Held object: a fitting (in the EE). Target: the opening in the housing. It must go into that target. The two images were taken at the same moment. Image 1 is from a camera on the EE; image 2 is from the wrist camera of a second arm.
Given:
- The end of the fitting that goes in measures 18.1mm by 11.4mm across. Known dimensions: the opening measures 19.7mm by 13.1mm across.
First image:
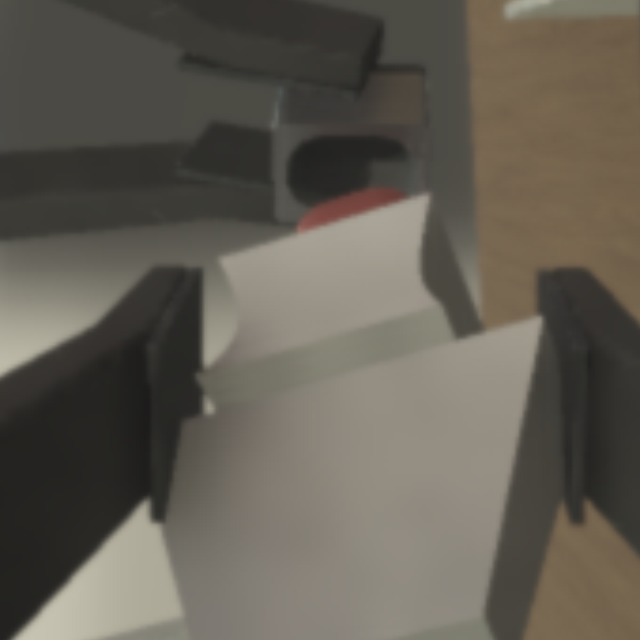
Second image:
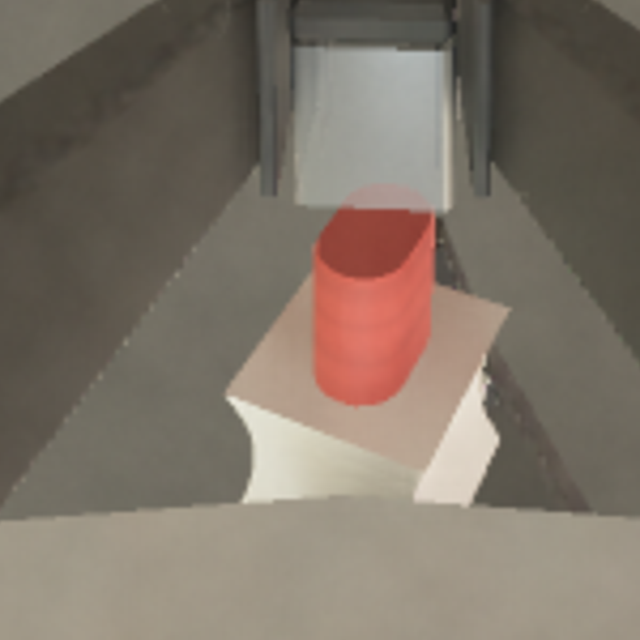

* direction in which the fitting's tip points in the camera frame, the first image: [-0.01, -0.46, 0.89]
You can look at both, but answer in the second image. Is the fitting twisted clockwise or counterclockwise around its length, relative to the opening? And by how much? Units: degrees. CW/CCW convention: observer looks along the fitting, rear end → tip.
counterclockwise, 20°
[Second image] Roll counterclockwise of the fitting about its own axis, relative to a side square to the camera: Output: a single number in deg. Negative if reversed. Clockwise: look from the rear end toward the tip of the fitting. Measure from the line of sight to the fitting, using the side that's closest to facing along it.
24
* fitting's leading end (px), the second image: (375, 228)
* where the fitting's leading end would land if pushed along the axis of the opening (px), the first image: (361, 181)
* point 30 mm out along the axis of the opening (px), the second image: (386, 348)
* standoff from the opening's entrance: 13.4 mm
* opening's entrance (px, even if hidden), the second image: (382, 140)
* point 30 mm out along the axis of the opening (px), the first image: (346, 286)
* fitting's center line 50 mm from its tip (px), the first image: (358, 491)
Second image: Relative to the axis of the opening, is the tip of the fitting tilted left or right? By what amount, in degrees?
right, 2°
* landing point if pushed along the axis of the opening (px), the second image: (373, 132)
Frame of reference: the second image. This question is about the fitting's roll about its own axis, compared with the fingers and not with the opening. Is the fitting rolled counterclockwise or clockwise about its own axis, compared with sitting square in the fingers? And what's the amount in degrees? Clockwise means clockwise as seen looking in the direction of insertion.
counterclockwise, 20°
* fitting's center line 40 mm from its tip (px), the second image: (369, 478)
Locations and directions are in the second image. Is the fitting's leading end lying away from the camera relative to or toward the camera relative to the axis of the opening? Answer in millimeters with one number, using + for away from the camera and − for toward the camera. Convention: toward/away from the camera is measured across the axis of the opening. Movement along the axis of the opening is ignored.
1.5
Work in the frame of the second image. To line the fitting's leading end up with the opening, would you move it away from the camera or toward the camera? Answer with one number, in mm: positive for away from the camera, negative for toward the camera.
-1.5
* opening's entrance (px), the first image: (351, 174)
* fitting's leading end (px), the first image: (359, 227)
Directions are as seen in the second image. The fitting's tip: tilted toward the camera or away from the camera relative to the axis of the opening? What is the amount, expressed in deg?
toward, 1°
